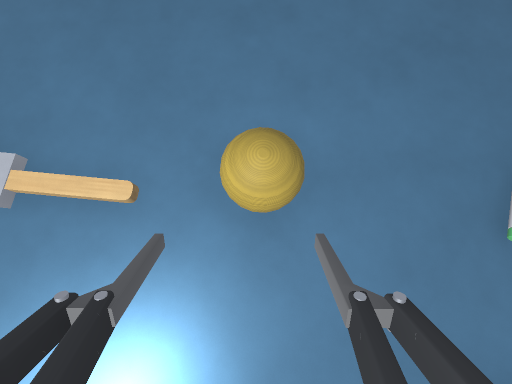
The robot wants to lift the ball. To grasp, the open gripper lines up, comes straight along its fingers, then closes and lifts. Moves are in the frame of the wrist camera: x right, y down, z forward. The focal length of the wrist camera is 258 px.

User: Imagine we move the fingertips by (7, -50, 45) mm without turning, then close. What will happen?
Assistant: It's held firmly, and lifts cleanly.

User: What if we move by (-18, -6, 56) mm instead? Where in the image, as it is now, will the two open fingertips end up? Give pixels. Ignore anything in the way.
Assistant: (166, 220) and (276, 220)

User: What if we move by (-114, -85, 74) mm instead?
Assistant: (63, 127) and (164, 127)
